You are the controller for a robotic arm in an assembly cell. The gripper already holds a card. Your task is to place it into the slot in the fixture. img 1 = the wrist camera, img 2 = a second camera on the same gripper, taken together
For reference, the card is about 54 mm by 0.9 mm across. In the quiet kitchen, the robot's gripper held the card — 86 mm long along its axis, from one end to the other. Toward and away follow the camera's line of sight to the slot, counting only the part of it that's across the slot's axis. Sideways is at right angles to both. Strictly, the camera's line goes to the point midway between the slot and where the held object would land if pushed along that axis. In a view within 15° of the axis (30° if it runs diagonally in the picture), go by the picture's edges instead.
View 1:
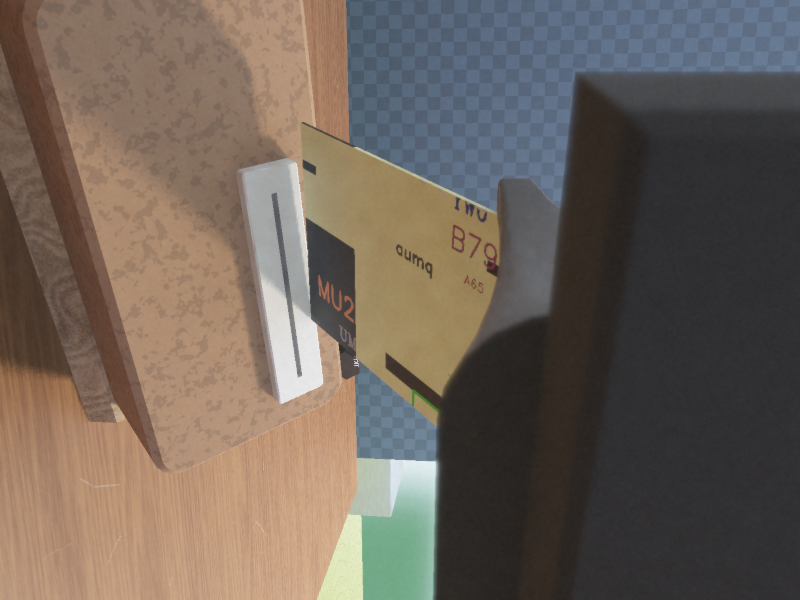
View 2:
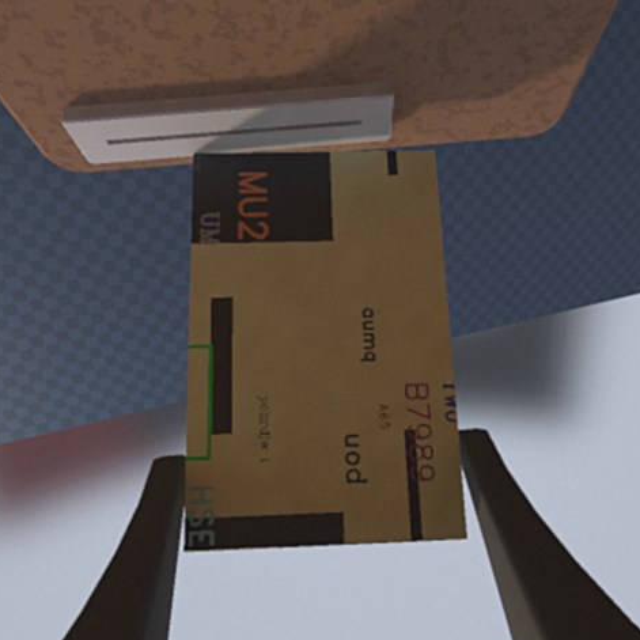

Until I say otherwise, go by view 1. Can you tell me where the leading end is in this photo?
[307, 228]
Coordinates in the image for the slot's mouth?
[288, 292]
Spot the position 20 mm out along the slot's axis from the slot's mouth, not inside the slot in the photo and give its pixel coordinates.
[328, 322]
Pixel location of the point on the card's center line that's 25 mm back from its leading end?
[363, 266]
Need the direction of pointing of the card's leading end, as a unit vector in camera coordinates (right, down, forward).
[-0.62, -0.42, 0.67]
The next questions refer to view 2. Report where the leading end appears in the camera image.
[315, 152]
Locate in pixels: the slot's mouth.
[235, 132]
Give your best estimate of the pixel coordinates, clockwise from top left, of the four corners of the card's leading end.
[199, 152], [428, 149], [428, 152], [200, 155]
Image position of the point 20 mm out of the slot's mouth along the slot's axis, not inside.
[240, 216]
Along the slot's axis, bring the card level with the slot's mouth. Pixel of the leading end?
[314, 146]
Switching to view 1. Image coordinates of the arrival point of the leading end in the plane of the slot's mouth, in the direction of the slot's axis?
[304, 226]
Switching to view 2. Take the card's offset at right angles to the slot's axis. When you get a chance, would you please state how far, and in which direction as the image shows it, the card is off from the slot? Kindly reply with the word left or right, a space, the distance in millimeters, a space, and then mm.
right 17.1 mm
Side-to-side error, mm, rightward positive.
17.1 mm
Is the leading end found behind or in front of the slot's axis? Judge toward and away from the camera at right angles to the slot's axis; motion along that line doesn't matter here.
Behind
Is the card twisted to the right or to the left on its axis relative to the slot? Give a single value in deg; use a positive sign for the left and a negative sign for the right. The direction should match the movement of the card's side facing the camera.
-2
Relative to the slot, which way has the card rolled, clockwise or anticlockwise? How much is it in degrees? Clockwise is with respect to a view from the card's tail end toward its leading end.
2 deg clockwise
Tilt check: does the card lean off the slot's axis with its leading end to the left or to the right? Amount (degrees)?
3 deg right
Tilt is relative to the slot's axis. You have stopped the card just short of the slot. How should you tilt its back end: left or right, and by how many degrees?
Right, 3°
